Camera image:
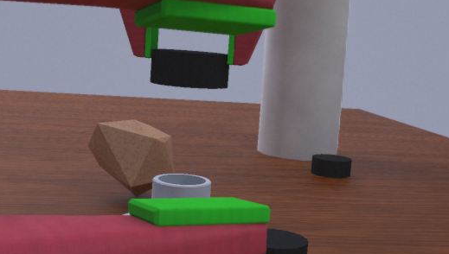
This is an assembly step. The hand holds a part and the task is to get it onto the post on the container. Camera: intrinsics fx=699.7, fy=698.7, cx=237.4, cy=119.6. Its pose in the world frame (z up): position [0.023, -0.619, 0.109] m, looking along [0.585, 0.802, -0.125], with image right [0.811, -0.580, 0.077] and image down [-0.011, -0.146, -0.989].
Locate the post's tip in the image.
[182, 179]
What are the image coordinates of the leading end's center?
[189, 84]
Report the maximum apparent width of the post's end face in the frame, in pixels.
56 px
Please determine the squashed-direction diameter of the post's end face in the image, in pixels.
12 px
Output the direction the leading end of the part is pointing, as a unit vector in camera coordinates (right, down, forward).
[-0.08, 0.99, 0.12]
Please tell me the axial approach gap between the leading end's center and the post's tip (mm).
39.8 mm
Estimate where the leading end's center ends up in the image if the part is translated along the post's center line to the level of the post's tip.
[182, 179]
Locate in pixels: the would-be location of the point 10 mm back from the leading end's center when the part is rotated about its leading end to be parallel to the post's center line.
[190, 60]
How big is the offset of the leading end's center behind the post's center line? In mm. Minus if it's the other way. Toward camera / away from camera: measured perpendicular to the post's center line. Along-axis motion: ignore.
+0.5
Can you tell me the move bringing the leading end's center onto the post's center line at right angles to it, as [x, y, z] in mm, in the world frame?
[-0.4, -0.4, 0.0]
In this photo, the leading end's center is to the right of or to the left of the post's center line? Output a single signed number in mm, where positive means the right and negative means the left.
+0.1
